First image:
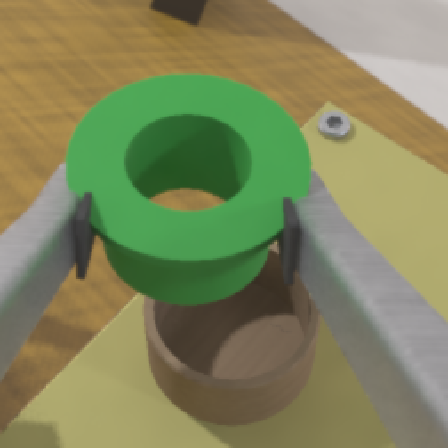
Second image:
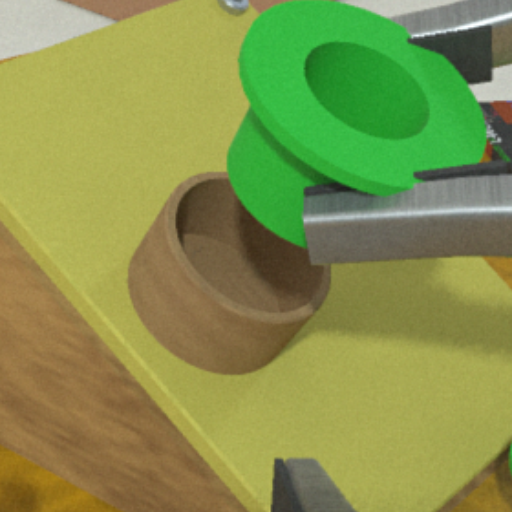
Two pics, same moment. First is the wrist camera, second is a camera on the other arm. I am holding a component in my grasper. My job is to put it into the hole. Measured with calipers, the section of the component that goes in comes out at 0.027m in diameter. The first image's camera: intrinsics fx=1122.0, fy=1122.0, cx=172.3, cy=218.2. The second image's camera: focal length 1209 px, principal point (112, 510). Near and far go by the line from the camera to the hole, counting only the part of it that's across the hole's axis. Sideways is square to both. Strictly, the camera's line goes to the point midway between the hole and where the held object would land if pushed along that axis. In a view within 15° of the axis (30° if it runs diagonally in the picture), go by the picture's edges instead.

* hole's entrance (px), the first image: (231, 306)
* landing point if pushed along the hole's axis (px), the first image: (189, 300)
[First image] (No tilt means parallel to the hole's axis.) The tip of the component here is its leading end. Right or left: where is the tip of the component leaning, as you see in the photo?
left
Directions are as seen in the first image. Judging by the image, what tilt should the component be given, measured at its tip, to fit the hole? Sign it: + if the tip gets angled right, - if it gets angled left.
2°
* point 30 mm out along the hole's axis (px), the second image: (346, 116)
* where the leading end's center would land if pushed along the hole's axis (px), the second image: (242, 275)
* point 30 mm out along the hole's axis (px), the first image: (234, 214)
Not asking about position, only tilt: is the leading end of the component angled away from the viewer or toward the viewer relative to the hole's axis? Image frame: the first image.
toward
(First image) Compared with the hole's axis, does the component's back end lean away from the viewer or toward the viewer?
away
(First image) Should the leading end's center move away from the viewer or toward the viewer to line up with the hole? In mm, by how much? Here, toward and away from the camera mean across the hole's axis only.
1.3 mm toward
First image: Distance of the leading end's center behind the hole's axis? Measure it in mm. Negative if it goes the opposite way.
+1.3
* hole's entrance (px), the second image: (250, 243)
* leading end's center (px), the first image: (186, 234)
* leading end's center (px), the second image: (310, 185)
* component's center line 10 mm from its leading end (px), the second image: (340, 134)
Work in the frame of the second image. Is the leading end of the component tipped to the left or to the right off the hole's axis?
right
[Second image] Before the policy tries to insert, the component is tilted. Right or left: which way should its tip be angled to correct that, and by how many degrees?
Left, 6 degrees
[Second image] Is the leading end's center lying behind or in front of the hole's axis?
in front
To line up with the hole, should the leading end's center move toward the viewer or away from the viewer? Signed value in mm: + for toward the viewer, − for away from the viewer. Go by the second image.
-7.4
